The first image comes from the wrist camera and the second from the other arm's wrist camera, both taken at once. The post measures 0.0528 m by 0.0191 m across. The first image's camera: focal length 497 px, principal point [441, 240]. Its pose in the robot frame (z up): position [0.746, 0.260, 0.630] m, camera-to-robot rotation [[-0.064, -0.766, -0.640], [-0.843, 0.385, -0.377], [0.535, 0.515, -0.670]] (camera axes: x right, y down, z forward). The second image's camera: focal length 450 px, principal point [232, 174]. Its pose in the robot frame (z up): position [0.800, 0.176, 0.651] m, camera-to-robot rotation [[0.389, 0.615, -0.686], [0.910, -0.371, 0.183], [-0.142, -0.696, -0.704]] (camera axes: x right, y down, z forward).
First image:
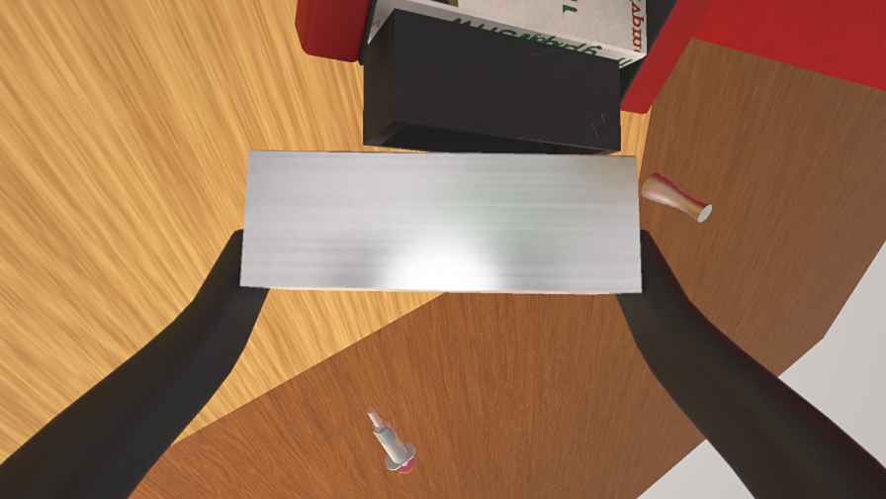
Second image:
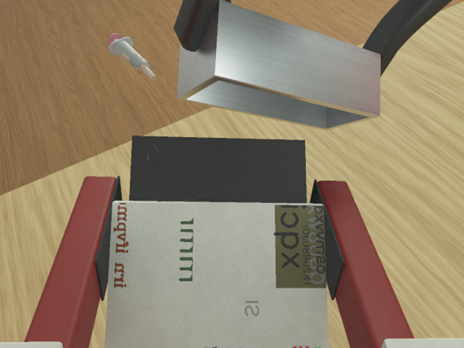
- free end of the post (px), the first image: [495, 148]
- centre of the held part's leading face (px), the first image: [442, 172]
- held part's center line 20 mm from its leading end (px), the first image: [440, 287]
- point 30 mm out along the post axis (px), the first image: [496, 288]
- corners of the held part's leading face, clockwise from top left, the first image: [248, 149], [637, 154], [588, 190], [296, 186]
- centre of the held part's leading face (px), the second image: [280, 108]
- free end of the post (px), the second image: [218, 145]
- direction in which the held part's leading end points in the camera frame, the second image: [-0.05, 0.99, -0.14]
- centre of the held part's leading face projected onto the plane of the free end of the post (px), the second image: [281, 136]
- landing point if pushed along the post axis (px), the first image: [442, 122]
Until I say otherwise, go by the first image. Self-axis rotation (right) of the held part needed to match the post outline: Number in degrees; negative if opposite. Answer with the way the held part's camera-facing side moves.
25.3
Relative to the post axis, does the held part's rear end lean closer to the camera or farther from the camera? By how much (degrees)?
closer, 4.0°
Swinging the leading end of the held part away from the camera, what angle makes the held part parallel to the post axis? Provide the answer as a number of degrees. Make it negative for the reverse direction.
-4.0
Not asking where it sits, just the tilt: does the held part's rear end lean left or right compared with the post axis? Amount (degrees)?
left, 0.6°
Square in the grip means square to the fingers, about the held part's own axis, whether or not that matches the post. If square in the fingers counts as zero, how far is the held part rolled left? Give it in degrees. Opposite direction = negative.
0.0
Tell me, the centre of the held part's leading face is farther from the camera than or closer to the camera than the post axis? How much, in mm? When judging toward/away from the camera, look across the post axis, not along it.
closer, 20 mm
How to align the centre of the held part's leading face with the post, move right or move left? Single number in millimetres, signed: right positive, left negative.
10
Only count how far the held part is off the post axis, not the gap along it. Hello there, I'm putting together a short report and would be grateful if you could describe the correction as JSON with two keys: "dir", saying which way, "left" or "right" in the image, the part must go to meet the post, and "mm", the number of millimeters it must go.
{"dir": "right", "mm": 10}
